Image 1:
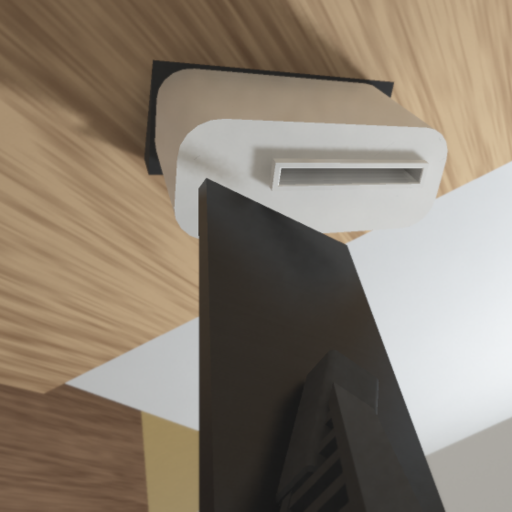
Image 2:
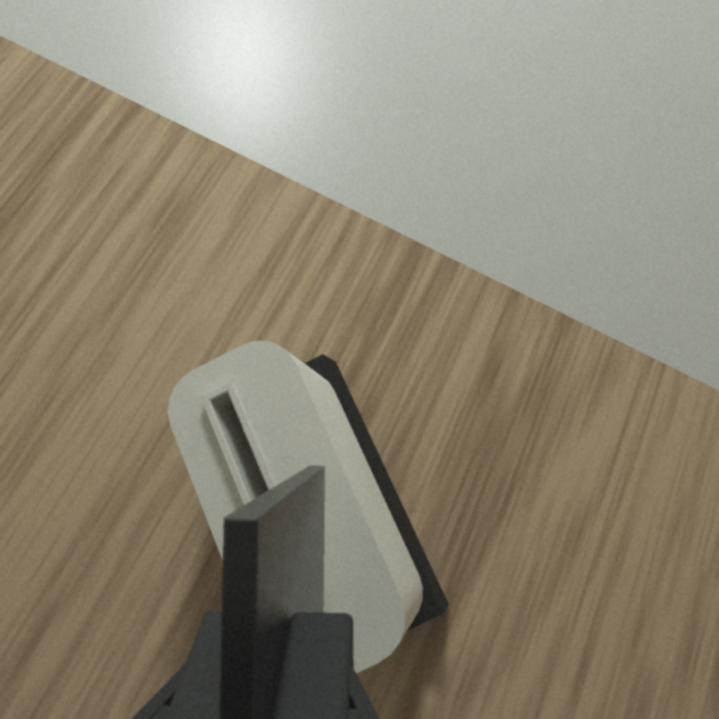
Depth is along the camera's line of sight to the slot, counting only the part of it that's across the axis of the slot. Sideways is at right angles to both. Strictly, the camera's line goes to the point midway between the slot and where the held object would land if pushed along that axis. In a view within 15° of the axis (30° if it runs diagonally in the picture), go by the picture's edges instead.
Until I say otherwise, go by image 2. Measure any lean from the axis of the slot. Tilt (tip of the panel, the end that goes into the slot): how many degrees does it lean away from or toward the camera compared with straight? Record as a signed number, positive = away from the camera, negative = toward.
8°
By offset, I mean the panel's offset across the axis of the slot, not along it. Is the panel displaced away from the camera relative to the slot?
No
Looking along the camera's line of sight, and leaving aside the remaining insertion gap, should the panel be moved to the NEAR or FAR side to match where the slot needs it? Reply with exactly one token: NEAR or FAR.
FAR
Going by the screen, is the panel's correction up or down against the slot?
The correction is up on the screen.
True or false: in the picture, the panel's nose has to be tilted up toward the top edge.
False
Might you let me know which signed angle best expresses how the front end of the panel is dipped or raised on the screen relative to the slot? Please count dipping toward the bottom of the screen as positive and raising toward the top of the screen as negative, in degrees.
-7°
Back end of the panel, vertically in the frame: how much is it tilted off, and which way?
7°, down
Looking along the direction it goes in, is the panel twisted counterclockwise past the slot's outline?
No.
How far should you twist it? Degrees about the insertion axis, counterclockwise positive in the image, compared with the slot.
+26
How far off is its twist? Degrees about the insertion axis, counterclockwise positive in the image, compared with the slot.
-26
